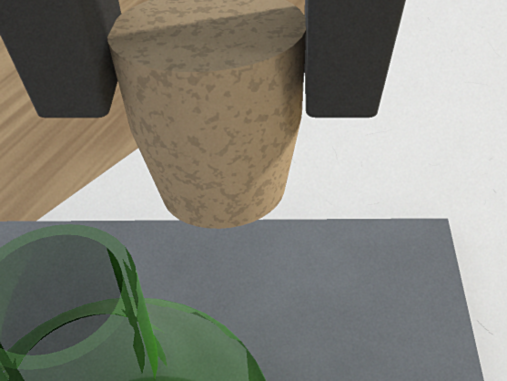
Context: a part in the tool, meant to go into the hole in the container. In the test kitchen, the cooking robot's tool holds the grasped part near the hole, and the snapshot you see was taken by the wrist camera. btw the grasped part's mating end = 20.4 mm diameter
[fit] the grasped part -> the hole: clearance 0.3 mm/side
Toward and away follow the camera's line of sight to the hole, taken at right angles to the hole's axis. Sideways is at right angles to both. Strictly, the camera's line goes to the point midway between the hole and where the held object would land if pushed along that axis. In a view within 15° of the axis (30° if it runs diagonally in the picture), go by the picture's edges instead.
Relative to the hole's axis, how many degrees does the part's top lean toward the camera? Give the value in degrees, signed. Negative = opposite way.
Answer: -10.0
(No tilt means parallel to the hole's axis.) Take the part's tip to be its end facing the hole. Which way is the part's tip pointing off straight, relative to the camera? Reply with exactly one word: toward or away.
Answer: toward
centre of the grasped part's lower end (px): (223,188)
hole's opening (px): (50,290)
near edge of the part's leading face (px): (241,225)
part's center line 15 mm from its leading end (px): (213,85)
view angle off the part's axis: 52.8°
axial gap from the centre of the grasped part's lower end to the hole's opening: 20.6 mm
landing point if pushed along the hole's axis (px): (233,281)
